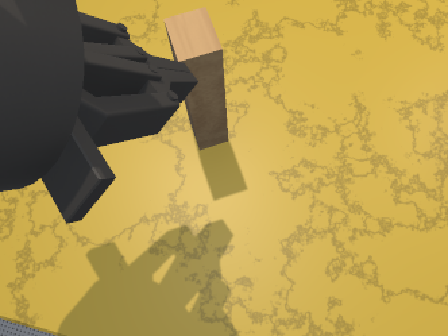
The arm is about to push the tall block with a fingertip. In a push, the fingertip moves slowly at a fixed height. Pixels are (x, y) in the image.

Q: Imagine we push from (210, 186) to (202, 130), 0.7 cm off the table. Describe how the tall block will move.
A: It slides, and turns clockwise by about 40° (seen from above).
